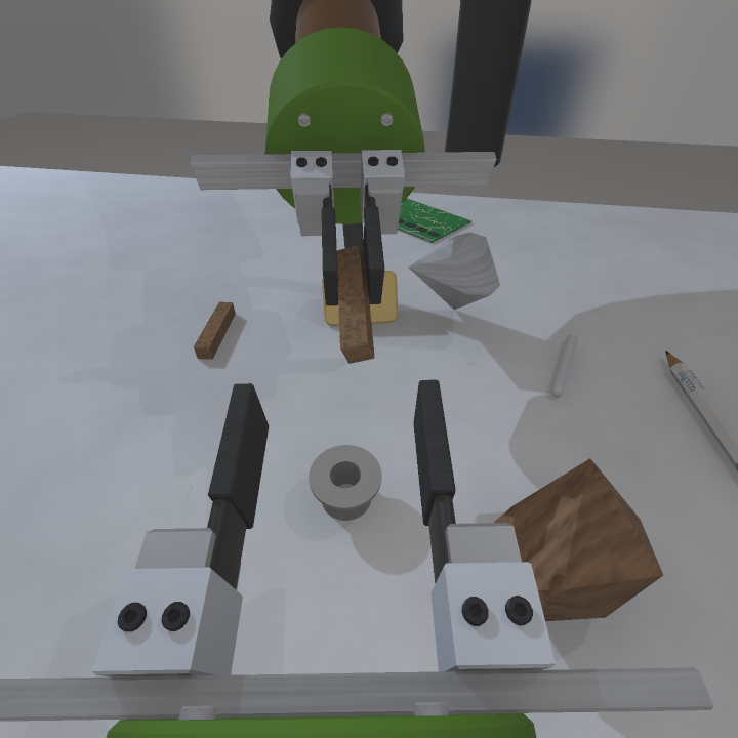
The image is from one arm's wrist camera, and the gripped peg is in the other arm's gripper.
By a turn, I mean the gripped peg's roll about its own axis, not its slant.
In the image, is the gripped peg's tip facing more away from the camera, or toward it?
toward

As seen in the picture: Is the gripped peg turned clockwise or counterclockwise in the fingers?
counterclockwise
